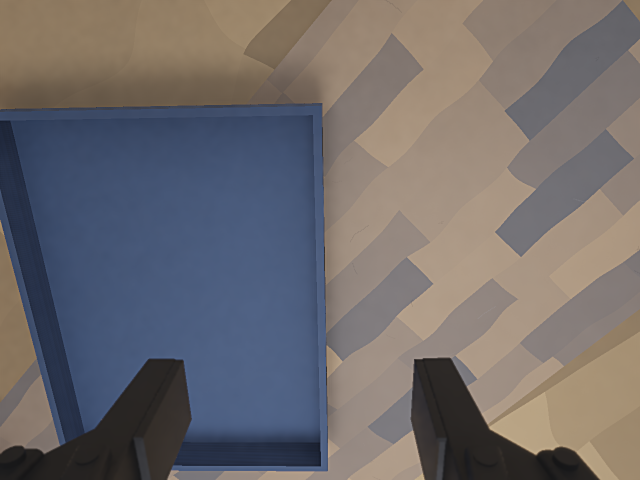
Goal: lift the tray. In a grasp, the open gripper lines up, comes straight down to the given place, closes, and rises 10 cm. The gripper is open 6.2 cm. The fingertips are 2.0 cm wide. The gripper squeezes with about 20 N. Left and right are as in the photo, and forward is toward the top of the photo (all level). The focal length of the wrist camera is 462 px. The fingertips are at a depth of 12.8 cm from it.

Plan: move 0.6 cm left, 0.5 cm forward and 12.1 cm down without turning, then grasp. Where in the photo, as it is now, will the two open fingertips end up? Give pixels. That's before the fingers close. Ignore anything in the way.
[243, 233] and [362, 232]

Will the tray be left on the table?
No.

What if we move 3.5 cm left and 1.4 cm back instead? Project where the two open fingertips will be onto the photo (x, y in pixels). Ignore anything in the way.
[72, 428] and [285, 428]

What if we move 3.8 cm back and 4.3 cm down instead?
[229, 400] and [387, 400]

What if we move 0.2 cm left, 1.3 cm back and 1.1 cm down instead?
[197, 401] and [398, 401]

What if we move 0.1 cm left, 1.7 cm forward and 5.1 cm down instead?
[222, 263] and [390, 261]

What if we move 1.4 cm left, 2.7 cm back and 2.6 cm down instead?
[176, 405] and [352, 405]

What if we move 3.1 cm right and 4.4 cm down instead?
[306, 313] and [476, 312]

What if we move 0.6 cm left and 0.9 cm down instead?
[177, 369] and [386, 368]
